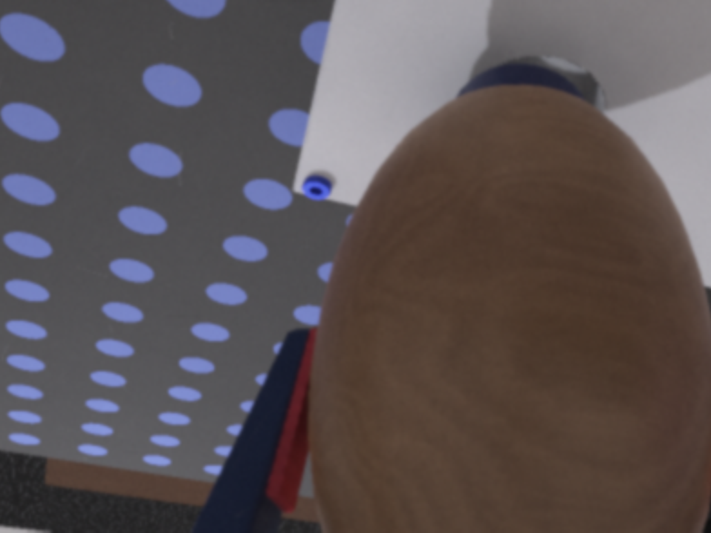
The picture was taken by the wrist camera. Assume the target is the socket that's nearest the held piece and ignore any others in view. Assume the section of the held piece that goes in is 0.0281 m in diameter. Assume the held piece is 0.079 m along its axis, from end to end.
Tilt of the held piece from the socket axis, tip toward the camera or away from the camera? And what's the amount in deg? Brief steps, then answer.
If it were straight, the held piece would be seen about 43° from end-on
It's seen about 45° from end-on
Its back end leans 45 - 43 = 2° away from the camera, so its tip points toward the camera
So: Toward, 2°
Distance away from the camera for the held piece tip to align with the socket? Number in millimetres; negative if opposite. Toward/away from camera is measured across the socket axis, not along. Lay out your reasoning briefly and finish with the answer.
Tip at [520, 112], socket at [537, 111]
Gap along the axis ≈ 3.1 mm
Pushed straight in, it lands at [520, 102]
Its miss has a component of 9.2 px toward the camera
Scale that way ≈ 3.45 px/mm
Offset = 9.2 / 3.45 = 2.7 mm
So: 2.7
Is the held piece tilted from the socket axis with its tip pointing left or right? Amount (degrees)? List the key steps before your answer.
Tip at [520, 112]
50 mm back along its center line: [514, 345]
If it were straight, that would be at [520, 341]
The difference has a component of 6.5 px left
At about 6.71 px/mm, that's 6.5 / 6.71 = 1.0 mm
Its back end leans asin(1.0 / 50) = 1° that way, so its tip points right
So: Right, 1°
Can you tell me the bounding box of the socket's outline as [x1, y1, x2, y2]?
[469, 57, 604, 157]
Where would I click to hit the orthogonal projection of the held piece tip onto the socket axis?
[537, 120]
